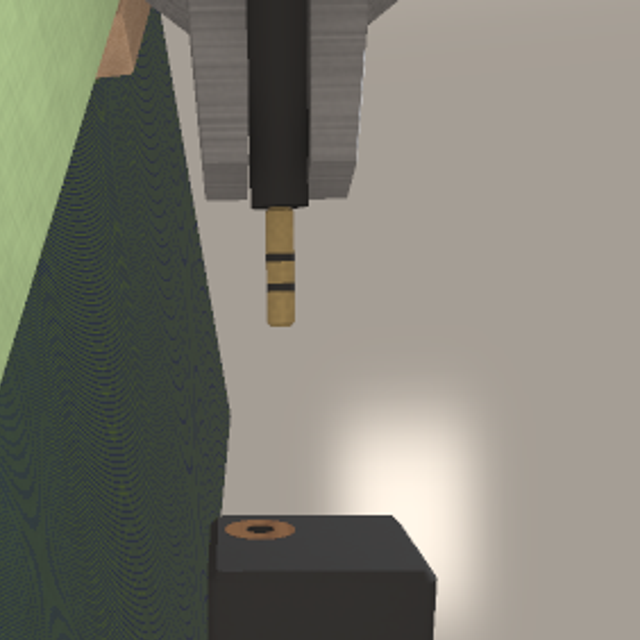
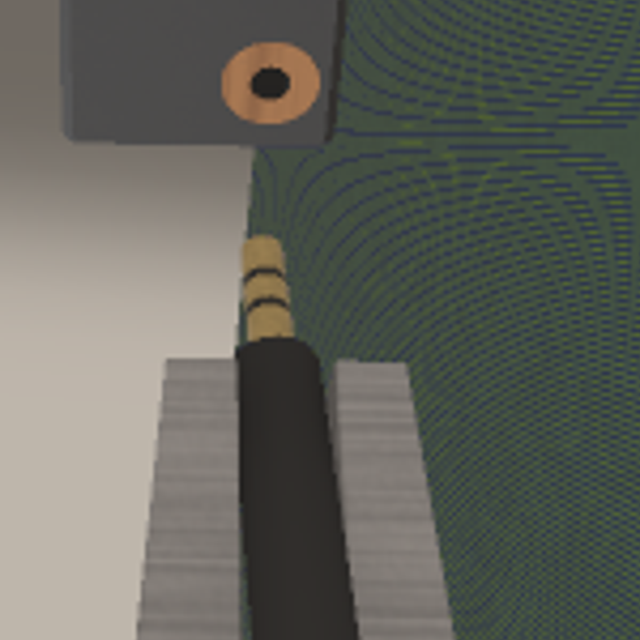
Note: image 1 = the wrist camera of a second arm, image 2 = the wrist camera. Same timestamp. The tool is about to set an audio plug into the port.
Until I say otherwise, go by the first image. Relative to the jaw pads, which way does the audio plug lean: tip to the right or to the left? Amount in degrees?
1° right

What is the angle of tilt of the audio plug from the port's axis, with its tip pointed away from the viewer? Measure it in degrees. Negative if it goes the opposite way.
-2

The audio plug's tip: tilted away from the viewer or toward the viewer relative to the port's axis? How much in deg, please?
2° toward

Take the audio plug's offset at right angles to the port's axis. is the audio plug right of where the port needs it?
yes

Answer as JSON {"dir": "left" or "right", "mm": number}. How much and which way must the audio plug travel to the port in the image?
{"dir": "left", "mm": 2}

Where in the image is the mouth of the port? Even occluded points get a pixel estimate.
[260, 529]

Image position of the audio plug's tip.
[281, 326]

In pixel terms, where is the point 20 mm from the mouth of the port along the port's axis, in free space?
[261, 380]

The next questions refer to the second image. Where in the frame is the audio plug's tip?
[260, 247]

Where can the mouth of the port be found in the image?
[270, 83]

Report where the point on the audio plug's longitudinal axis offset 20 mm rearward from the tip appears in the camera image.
[281, 427]

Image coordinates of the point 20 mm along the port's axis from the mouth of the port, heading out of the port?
[283, 212]

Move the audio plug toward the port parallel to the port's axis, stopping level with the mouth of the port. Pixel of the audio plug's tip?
[246, 68]

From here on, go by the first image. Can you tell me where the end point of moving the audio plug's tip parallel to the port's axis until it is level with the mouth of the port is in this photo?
[278, 532]
